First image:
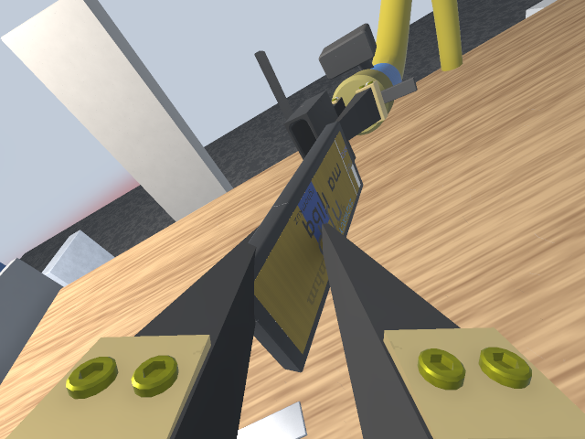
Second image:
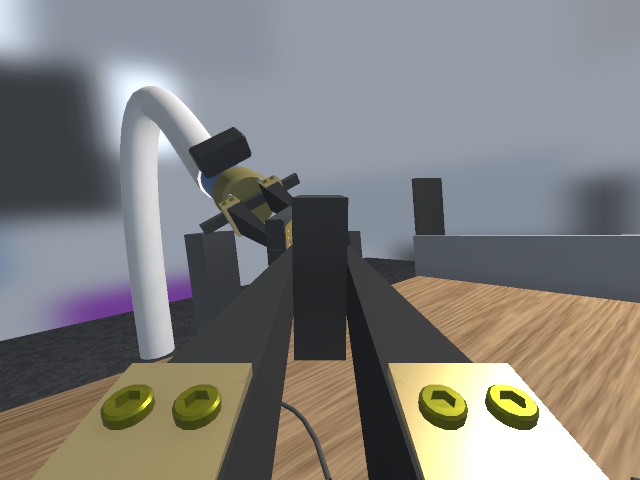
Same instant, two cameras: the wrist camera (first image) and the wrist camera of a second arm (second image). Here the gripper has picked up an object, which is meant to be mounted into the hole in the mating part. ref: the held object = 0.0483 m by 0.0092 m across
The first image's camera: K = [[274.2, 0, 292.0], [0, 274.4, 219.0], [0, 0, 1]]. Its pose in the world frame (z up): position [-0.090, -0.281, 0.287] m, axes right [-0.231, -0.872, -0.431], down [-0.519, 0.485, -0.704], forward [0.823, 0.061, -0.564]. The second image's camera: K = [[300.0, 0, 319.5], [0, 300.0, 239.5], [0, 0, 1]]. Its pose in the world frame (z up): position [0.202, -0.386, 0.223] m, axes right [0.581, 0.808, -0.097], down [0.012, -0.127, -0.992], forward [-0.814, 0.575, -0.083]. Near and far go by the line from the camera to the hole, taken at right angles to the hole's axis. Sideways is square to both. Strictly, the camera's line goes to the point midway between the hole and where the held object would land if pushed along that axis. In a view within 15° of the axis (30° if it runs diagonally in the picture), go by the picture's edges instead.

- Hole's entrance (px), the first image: [314, 156]
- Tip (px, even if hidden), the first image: [345, 156]
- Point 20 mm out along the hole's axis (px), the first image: [304, 172]
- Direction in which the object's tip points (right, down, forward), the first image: [0.36, -0.64, 0.68]
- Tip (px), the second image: [277, 268]
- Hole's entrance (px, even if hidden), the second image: [320, 254]
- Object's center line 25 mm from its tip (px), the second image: [283, 257]
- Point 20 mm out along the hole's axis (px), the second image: [320, 246]
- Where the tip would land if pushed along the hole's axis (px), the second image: [277, 268]
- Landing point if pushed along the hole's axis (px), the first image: [345, 156]

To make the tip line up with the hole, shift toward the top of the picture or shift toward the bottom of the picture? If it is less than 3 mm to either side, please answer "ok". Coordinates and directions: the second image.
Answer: Up

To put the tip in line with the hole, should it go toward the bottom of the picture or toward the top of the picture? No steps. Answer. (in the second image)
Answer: Up

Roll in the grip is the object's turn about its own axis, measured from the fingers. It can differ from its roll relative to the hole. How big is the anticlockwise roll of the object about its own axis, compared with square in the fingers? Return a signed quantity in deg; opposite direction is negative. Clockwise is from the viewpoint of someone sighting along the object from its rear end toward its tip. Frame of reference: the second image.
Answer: +26.6

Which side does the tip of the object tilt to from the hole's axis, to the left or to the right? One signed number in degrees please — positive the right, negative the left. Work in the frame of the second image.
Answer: +0.5

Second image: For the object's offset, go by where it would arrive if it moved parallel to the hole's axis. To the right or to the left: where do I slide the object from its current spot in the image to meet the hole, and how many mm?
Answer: To the right, 20.7 mm

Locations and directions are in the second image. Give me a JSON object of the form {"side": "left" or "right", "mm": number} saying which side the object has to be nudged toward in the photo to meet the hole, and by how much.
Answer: {"side": "right", "mm": 20.7}

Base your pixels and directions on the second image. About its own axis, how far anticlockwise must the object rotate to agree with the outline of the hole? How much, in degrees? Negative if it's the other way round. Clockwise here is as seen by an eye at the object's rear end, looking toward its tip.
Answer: +3.0

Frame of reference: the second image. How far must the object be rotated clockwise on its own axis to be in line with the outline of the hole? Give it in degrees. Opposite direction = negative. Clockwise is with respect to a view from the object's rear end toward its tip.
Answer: -3.0

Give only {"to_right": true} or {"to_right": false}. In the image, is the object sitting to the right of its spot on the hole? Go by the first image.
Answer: {"to_right": true}

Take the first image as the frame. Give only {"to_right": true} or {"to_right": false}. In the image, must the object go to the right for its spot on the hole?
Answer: {"to_right": false}
